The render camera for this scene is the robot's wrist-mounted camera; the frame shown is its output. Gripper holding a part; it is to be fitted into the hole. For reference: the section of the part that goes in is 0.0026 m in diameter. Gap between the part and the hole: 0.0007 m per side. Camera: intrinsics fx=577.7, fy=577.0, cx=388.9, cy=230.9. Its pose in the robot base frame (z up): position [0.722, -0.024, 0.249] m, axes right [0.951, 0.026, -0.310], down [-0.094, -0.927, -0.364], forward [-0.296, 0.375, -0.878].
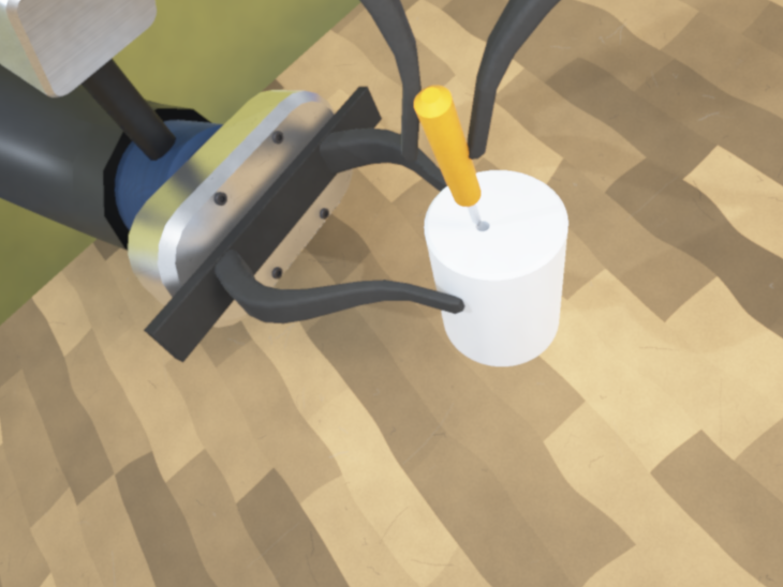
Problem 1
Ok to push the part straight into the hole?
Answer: Not yet. Swing the part's tail end 6 degrees right and 15 degrees away from the camera, pivoting on its tip. Move the part 1.1 mm right. Then slide it straight in.

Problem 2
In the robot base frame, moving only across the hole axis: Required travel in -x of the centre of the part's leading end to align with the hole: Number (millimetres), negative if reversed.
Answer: -1.1

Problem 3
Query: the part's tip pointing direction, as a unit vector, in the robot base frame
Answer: [-0.03, -0.02, -1.00]

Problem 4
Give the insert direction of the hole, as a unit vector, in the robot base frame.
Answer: [-0.12, -0.28, -0.95]

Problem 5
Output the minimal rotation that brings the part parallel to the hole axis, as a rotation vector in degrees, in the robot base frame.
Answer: [-16, 5, 0]
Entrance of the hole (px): (482, 226)
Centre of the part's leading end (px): (478, 225)
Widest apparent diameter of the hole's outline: 15 px
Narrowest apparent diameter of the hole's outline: 11 px
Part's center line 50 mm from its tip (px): (441, 125)
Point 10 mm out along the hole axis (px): (480, 202)
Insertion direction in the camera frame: [0.18, 0.62, 0.76]
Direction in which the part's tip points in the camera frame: [0.28, 0.38, 0.88]
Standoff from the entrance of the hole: 0.7 mm
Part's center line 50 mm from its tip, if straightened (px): (464, 73)
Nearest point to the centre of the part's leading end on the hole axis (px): (482, 224)
